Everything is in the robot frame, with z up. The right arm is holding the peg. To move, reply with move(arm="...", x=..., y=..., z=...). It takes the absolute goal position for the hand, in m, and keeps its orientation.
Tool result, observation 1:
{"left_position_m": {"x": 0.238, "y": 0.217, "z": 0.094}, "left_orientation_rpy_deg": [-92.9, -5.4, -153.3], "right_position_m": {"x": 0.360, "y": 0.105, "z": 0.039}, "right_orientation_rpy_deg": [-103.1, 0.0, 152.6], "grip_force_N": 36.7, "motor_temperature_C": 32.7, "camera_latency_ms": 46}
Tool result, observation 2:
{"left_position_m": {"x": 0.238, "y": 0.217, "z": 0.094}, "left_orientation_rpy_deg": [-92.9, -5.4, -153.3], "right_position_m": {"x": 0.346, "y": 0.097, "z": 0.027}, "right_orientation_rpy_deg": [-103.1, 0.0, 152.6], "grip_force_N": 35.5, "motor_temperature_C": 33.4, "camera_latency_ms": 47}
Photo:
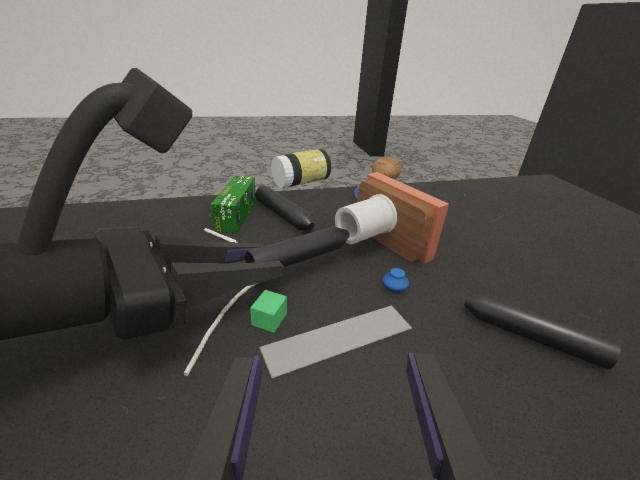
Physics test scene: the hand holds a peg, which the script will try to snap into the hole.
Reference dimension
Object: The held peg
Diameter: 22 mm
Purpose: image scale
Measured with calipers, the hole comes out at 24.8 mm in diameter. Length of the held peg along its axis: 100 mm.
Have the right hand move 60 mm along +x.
move(arm="right", x=0.406, y=0.097, z=0.027)

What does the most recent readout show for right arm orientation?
[-103.1, 0.0, 152.6]
